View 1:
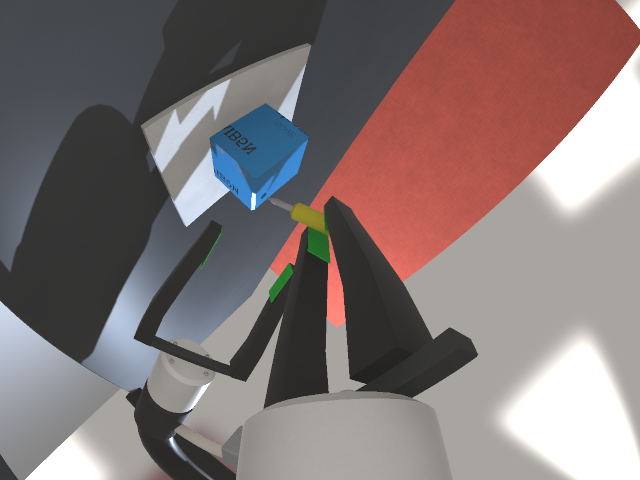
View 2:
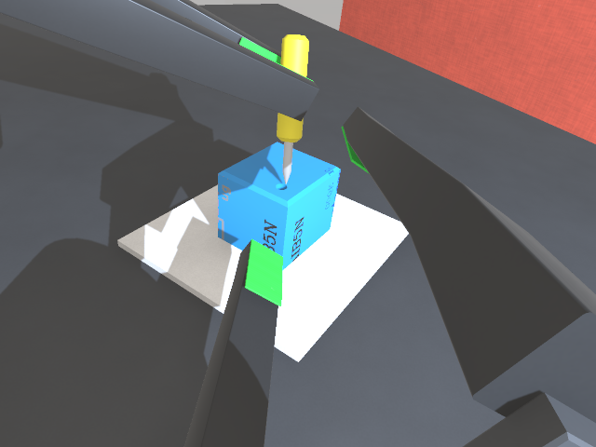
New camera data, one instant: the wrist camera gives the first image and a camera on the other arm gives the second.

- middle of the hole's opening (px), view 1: (263, 195)
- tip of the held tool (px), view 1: (266, 197)
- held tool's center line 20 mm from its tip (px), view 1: (292, 209)
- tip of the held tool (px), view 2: (285, 183)
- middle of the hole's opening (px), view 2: (281, 186)
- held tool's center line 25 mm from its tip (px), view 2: (289, 131)
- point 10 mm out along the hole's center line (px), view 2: (283, 168)
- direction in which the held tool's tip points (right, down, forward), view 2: [-0.08, 0.94, 0.32]
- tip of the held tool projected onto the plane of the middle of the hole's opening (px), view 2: (285, 187)
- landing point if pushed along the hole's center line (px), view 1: (264, 195)

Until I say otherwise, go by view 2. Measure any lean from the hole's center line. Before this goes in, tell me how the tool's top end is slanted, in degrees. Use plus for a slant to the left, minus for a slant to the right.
+2°

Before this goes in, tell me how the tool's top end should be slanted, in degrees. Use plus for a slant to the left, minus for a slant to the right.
-2°

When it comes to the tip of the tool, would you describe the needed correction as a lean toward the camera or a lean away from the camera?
Away

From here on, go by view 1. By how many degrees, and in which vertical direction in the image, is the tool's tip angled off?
16° down
